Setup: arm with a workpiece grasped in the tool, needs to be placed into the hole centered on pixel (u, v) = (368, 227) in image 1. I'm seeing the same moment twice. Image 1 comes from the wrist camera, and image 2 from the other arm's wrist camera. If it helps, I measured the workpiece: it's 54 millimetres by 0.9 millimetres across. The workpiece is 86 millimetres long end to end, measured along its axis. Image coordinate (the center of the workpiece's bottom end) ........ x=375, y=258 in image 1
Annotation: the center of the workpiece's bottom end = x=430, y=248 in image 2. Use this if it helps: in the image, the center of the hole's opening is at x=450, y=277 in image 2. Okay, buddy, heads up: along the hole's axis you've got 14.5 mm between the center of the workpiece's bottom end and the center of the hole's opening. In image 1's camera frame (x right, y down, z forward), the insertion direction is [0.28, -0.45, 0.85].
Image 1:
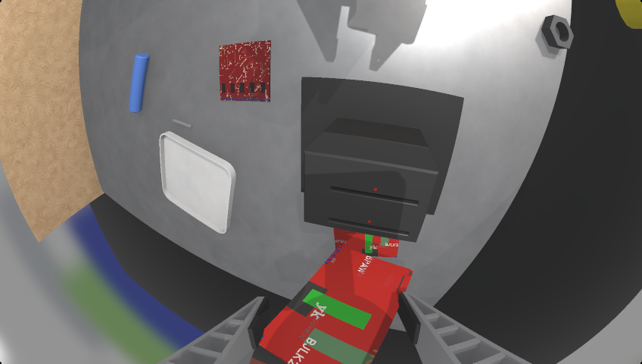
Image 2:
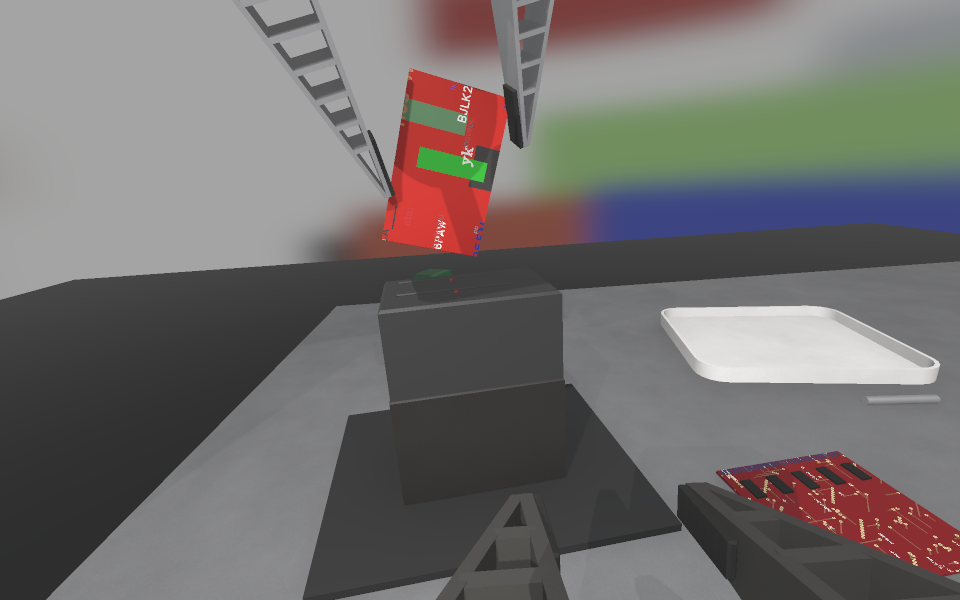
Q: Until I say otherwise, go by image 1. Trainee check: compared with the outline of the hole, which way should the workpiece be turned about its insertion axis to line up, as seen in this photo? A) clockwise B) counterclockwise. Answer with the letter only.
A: A
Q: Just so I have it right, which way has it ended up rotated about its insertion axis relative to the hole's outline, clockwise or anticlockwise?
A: Anticlockwise
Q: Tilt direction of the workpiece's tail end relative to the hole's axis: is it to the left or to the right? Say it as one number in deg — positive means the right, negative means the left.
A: -16
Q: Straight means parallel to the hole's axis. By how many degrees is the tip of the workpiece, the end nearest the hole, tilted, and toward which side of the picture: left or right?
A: 16° to the right
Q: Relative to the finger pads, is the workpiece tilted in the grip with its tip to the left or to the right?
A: right
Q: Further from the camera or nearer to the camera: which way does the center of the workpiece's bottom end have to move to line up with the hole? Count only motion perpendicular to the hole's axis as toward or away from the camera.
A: nearer
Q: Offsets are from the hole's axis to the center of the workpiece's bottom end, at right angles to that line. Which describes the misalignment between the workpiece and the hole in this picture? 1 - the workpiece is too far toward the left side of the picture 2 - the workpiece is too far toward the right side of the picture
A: 2
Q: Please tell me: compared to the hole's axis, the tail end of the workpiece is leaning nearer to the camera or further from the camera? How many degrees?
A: 0 degrees
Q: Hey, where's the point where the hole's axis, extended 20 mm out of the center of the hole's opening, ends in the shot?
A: x=364, y=247
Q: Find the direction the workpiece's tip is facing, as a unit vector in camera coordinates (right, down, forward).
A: [0.54, -0.40, 0.74]
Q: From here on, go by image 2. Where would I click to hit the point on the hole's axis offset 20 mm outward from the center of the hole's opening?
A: x=447, y=240
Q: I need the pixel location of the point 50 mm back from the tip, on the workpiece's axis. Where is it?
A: x=448, y=156
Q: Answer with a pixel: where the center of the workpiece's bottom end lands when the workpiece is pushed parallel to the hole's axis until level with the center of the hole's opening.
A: x=433, y=274
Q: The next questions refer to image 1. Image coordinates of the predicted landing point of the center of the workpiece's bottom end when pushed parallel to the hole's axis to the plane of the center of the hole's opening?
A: x=377, y=243
